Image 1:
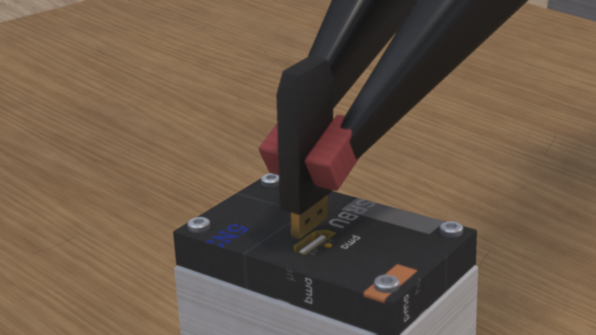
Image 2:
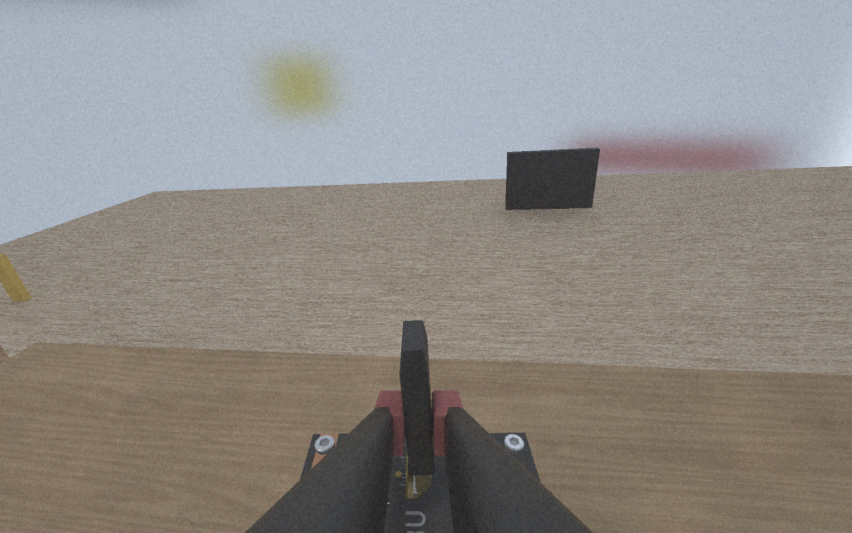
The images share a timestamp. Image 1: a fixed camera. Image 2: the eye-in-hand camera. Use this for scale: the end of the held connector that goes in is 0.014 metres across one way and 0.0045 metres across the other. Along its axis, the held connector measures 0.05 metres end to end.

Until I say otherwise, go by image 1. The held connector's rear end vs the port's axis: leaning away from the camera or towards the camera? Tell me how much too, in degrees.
4° towards
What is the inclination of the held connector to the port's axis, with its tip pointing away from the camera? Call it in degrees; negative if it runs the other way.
4
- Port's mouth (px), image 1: [312, 241]
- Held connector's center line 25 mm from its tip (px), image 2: [418, 409]
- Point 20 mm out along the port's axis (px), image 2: [415, 430]
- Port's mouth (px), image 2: [415, 474]
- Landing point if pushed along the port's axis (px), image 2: [423, 478]
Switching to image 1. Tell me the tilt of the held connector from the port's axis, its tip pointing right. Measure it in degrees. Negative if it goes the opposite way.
-1
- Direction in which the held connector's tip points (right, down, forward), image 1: [0.02, 0.88, 0.48]
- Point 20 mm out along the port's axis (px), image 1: [310, 178]
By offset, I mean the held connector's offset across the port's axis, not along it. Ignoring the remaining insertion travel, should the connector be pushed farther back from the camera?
No.
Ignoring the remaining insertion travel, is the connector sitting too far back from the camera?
Yes.
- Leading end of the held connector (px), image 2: [423, 470]
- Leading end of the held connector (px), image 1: [307, 226]
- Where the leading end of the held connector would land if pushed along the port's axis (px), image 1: [307, 237]
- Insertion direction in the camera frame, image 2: [0.00, 0.90, 0.44]
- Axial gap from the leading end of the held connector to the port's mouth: 3.5 mm
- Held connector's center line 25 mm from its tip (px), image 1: [306, 149]
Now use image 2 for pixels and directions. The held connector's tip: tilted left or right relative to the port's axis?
Right
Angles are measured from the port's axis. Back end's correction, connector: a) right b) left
a
